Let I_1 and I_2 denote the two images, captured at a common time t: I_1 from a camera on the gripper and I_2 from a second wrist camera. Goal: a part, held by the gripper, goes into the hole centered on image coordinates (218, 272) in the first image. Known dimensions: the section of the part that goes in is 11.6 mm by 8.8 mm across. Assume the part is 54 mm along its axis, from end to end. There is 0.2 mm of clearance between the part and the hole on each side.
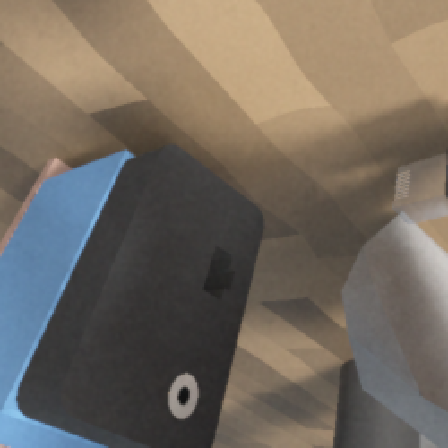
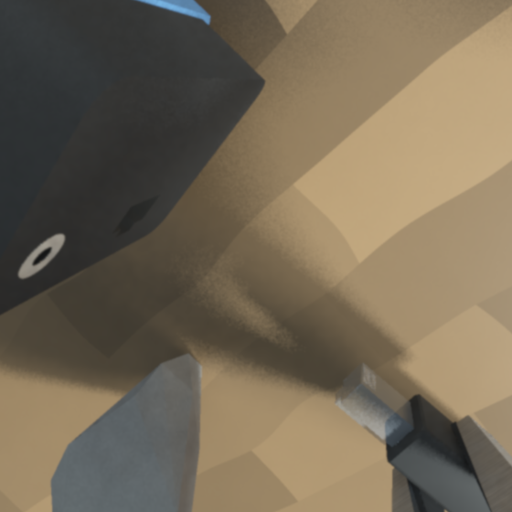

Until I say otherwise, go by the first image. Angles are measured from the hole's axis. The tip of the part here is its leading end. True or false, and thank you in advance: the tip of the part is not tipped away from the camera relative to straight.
False

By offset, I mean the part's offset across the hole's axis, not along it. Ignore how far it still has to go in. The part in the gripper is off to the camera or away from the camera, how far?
Away from the camera, 6.3 mm.

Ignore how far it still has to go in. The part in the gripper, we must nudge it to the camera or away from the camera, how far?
To the camera, 6.3 mm.

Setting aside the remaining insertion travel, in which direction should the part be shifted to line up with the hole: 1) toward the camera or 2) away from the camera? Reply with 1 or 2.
1

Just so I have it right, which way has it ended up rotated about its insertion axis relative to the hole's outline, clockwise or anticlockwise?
Clockwise

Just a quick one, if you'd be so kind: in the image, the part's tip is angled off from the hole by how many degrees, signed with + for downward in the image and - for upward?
+2°

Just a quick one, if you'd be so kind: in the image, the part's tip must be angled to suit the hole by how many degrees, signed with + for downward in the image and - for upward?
-2°

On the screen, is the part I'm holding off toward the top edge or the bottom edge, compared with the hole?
top

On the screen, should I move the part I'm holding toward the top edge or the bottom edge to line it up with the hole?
bottom

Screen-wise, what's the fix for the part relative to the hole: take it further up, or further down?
Take it further down on the screen.
